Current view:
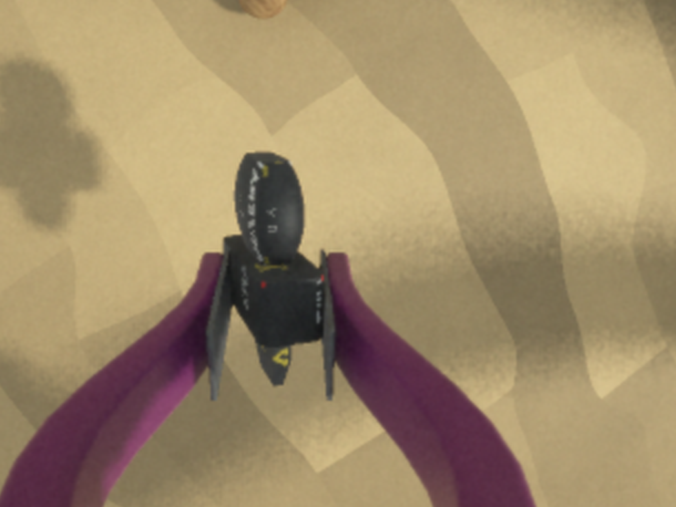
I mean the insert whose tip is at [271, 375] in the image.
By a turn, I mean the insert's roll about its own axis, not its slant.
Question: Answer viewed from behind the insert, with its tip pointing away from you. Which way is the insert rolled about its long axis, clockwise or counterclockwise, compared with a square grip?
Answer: counterclockwise

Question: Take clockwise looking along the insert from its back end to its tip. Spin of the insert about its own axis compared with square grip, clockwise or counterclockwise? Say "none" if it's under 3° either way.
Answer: counterclockwise

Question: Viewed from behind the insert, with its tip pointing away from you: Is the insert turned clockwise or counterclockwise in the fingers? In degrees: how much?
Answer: 17° counterclockwise

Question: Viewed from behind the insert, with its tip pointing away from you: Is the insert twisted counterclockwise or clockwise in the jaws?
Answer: counterclockwise
